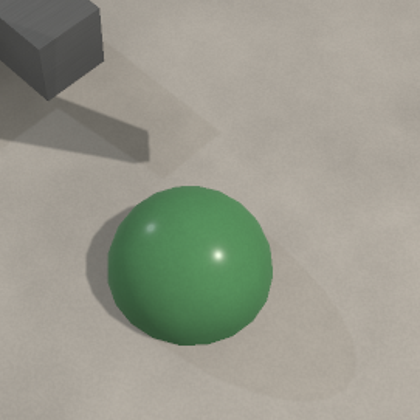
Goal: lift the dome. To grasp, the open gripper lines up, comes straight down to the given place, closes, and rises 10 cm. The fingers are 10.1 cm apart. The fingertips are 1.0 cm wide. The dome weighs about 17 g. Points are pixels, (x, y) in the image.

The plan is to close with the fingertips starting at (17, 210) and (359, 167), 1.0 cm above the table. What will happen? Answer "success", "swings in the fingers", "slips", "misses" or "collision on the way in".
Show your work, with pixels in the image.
Way in: clear.
The fingers overlap it by 0.8 cm from their tips.
They meet a corner or a slope.
That's too steep for friction to hold.
Answer: slips
